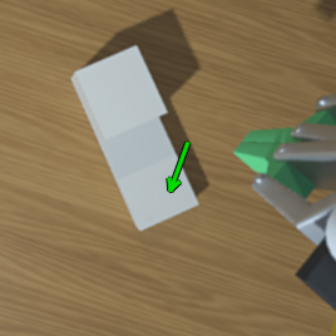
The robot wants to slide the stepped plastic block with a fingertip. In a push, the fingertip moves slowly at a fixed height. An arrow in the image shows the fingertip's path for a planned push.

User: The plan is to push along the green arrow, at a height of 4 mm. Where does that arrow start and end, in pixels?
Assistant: From [187, 143] to [170, 190]

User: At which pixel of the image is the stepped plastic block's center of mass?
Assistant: [126, 120]

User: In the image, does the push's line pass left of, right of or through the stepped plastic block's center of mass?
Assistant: Right of it

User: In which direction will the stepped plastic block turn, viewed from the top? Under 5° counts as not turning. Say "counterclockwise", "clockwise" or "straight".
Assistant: clockwise
